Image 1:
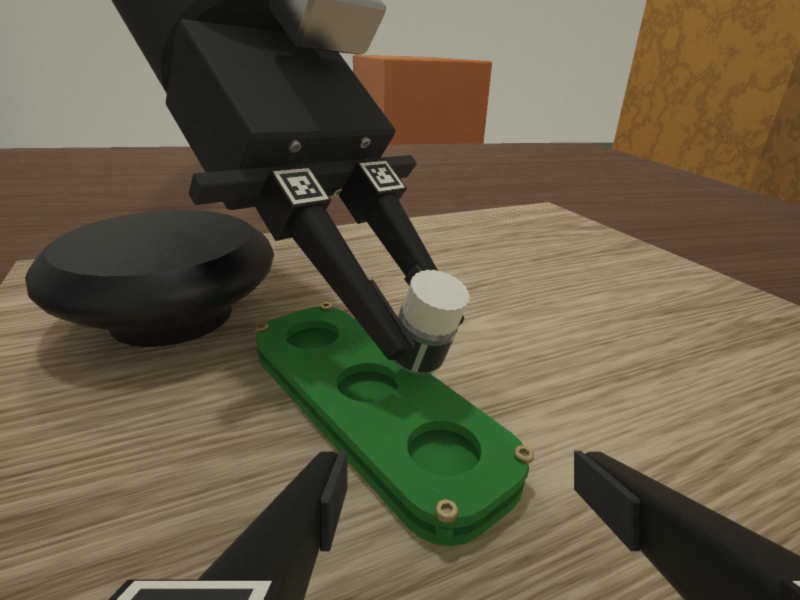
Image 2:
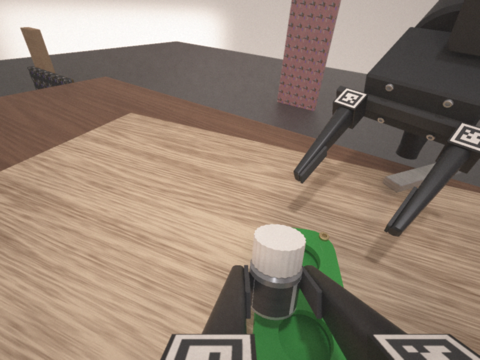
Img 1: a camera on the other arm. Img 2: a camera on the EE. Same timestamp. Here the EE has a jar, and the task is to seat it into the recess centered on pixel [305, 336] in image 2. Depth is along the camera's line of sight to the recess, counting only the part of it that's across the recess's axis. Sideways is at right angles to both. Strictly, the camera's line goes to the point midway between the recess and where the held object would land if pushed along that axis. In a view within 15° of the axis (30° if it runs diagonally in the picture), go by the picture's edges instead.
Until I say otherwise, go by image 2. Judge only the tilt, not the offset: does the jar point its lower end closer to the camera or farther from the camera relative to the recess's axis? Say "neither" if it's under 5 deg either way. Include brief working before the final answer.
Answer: Lower end at (271, 303)
30 mm back along its center line: (278, 245)
If it were straight, that would be at (281, 261)
The difference has a component of 16.1 px farther from the camera
At about 1.98 px/mm, that's 16.1 / 1.98 = 8.1 mm
Its tail end leans asin(8.1 / 30) = 16° that way, so its lower end points closer to the camera
So: closer

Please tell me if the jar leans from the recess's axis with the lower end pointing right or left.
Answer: right

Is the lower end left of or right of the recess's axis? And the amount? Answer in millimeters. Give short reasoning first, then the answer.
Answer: Lower end at (271, 303), recess at (305, 336)
Gap along the axis ≈ 9.3 mm
Pushed straight in, it lands at (268, 313)
Its miss has a component of 43.1 px left
Scale that way ≈ 2.36 px/mm
Offset = 43.1 / 2.36 = 18.3 mm
So: left, 18.3 mm

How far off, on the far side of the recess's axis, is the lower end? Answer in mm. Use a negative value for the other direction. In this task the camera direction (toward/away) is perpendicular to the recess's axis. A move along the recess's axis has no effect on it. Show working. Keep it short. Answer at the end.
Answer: Image 2: lower end at (271, 303), recess at (305, 336)
Image 1: lower end at (414, 355), recess at (367, 381)
Let g be the gap along the axis, d the offset away from image 2's camera, and s the offset to the right in image 2
s ≈ -18.3 mm
In image 2 it looks 3.3 mm out along the axis: 0.46 g + 0.88 d + 0.13 s = 3.3
In image 1 it looks 9.4 mm out along the axis: 0.79 g - 0.59 d - 0.16 s = 9.4
Solving: g = 9.4 mm, d = 1.6 mm
So: 1.6

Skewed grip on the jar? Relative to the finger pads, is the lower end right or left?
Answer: left
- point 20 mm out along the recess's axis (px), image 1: (367, 337)
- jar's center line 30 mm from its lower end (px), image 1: (437, 298)
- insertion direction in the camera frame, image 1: [-0.03, 0.88, 0.47]
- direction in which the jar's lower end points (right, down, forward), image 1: [-0.24, 0.74, 0.63]
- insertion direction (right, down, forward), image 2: [-0.06, 0.81, 0.59]
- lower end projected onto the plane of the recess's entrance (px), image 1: (413, 375)
